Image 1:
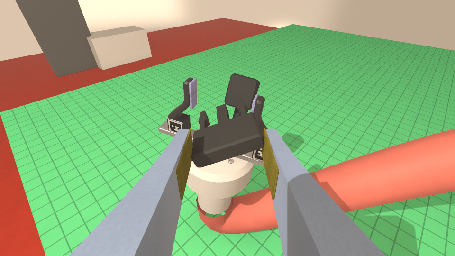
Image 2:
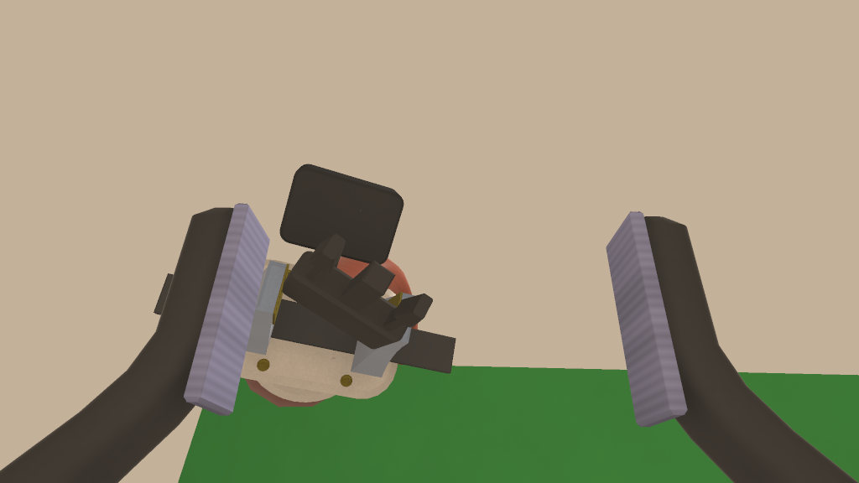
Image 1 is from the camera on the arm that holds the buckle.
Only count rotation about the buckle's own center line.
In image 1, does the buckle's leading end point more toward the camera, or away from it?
Away

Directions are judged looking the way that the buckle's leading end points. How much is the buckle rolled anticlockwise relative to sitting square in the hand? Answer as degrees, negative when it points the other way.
19
